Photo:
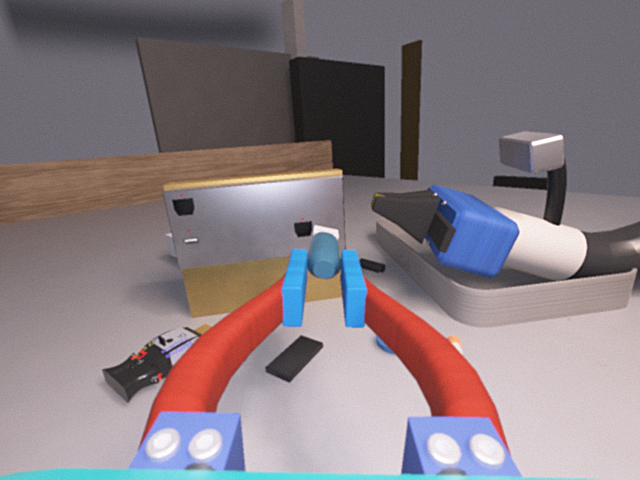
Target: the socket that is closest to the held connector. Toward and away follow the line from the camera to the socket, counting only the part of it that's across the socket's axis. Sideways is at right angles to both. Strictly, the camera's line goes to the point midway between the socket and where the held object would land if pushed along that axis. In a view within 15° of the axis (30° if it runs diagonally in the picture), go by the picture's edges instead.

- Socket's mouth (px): (303, 229)
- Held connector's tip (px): (324, 236)
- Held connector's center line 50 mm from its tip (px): (324, 266)
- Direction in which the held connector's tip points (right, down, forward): [0.01, -0.32, 0.95]
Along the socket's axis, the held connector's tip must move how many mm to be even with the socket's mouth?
Hard to tell from this far: roughly 43 to 72 mm. A closer look would help.
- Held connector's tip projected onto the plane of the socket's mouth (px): (310, 215)
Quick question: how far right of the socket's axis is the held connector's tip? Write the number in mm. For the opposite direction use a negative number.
+11.1
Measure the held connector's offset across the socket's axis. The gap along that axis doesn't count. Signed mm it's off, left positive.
-11.1 mm
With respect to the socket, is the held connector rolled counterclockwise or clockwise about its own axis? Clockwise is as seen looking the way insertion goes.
Clockwise
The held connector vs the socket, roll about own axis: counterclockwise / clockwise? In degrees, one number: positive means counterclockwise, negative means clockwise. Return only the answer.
-15.4
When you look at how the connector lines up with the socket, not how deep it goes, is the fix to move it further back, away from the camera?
Yes
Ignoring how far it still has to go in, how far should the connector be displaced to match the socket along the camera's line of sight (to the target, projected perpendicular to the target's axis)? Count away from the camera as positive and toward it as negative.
+8.6 mm
